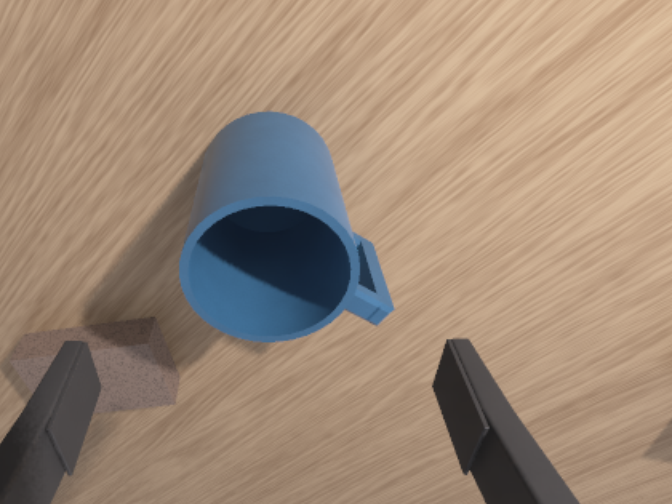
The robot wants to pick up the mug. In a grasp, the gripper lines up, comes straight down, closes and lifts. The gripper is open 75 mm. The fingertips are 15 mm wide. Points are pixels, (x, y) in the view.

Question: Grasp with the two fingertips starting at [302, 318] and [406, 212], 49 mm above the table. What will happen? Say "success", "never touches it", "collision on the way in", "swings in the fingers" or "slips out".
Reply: success
